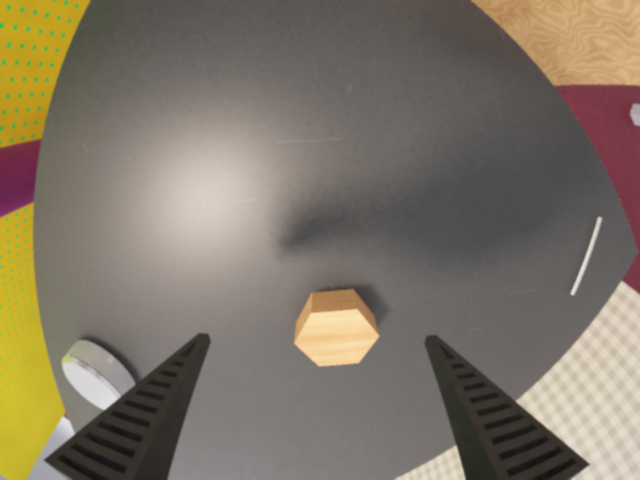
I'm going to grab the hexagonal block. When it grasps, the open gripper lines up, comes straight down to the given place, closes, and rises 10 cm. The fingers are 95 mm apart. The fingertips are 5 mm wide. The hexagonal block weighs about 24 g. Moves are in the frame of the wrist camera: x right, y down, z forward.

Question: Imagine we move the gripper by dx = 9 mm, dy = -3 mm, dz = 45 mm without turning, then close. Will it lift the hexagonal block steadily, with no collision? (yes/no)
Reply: no

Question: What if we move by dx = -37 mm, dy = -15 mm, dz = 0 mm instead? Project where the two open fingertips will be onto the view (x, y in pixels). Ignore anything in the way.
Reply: [139, 300] and [342, 311]
